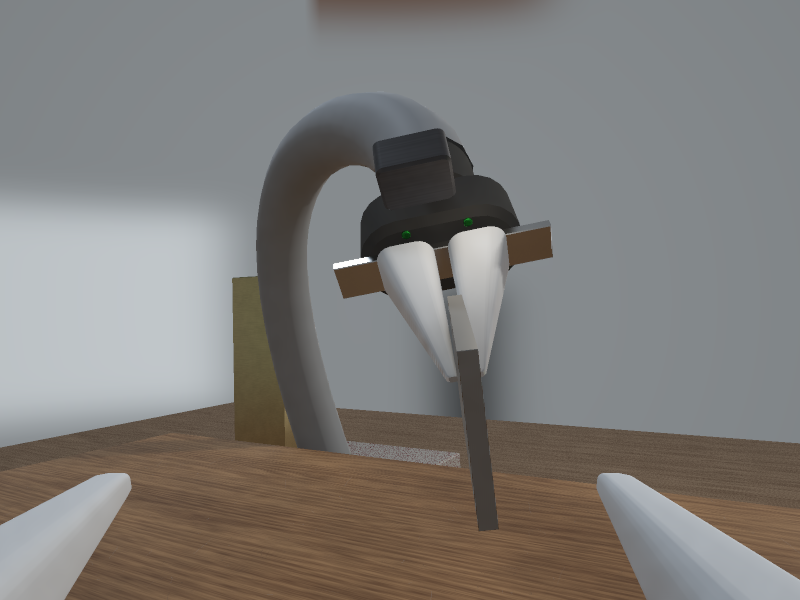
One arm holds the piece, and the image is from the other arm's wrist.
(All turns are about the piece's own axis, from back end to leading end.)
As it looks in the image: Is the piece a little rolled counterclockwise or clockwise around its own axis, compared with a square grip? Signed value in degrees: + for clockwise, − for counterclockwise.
4

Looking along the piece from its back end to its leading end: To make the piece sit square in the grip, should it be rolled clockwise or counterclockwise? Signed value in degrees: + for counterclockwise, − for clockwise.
-4

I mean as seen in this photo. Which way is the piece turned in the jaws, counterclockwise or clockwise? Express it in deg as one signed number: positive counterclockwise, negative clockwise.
-4

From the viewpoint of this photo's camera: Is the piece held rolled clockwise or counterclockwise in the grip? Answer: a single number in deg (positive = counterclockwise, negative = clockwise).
-4
